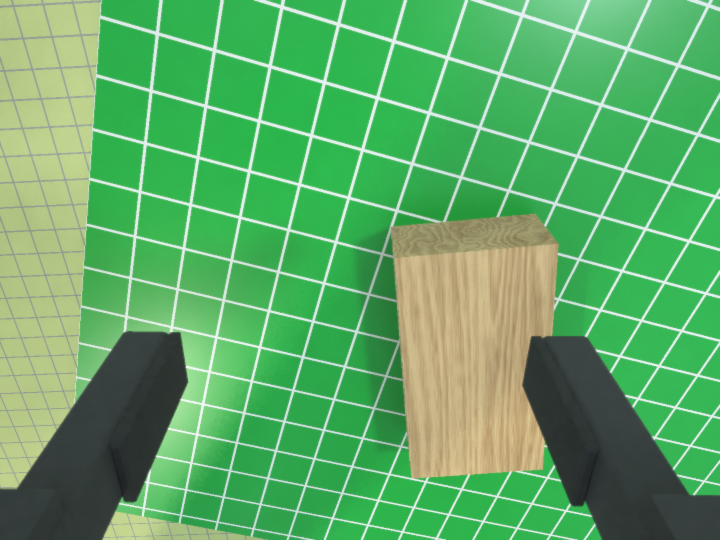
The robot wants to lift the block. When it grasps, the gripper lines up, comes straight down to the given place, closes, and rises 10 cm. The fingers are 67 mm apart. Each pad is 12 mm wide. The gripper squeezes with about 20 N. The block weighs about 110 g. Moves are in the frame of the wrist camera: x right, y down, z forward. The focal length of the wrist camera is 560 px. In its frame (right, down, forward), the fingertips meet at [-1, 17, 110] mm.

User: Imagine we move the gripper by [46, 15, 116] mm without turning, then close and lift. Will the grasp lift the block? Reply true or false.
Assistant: true

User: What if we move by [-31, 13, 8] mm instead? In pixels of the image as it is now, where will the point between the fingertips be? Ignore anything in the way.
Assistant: [207, 413]

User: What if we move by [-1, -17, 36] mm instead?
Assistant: [352, 273]

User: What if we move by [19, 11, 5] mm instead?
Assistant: [447, 409]

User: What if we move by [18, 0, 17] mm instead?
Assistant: [436, 346]
